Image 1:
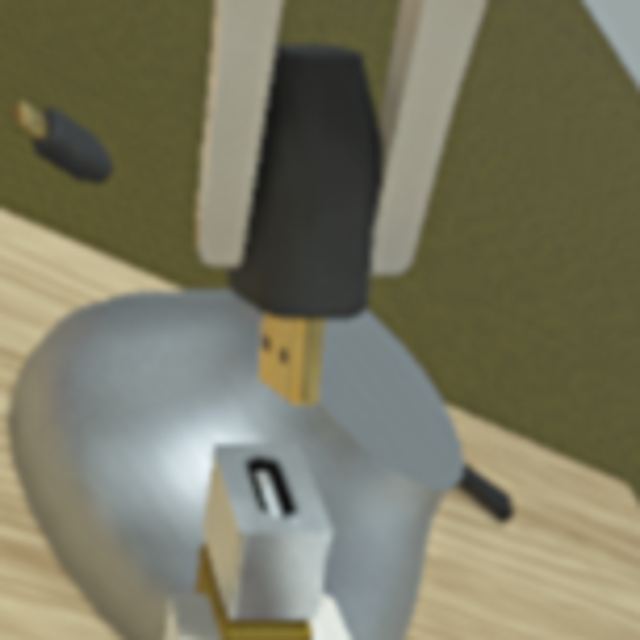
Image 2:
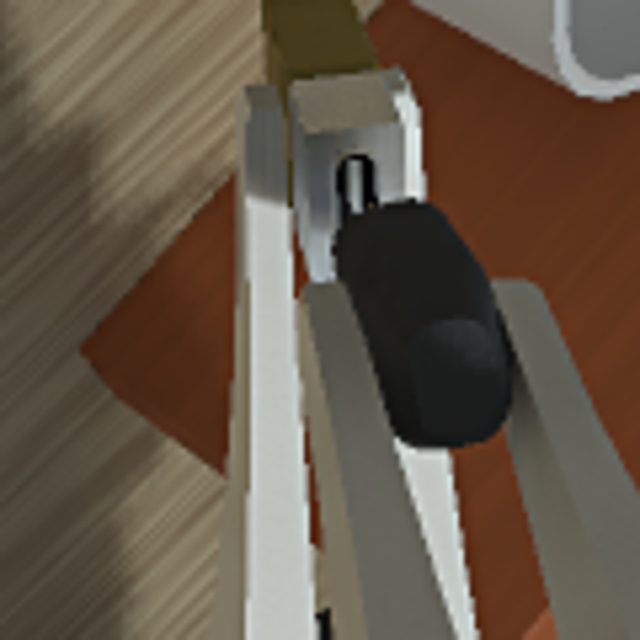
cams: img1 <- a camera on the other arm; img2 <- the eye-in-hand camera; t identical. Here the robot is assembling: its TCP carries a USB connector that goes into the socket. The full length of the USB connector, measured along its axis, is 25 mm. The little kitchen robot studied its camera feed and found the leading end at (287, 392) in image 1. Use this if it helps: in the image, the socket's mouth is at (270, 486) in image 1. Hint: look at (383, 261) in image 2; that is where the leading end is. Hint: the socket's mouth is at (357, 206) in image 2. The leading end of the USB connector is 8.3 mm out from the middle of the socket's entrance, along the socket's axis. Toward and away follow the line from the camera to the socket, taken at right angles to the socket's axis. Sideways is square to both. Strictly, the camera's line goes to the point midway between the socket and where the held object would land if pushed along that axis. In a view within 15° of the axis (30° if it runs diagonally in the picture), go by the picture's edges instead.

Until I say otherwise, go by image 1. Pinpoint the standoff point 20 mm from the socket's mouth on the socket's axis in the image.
(304, 254)

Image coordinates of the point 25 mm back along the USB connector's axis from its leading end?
(315, 55)

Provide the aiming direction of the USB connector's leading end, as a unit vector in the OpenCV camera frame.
[-0.01, 0.94, 0.33]

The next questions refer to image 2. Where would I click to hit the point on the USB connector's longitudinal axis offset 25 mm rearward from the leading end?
(455, 381)

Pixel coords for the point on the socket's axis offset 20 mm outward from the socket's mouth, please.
(410, 360)

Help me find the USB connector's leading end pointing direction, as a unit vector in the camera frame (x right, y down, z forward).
[0.00, -0.26, 0.97]

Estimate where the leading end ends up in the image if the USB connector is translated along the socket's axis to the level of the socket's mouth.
(362, 201)

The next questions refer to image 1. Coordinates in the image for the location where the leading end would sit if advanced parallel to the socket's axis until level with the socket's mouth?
(274, 483)

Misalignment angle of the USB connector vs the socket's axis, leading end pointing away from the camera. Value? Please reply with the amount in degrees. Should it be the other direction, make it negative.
-14

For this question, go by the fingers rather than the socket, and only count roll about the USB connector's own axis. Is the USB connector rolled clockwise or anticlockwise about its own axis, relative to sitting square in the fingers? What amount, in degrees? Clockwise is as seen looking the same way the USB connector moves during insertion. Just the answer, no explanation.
anticlockwise, 14 degrees

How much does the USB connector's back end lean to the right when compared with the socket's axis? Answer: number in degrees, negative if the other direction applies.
-4

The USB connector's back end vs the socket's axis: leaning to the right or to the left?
left

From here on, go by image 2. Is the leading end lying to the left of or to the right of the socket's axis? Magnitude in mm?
right, 0.4 mm

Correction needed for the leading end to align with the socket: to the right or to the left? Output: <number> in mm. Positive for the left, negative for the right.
0.4
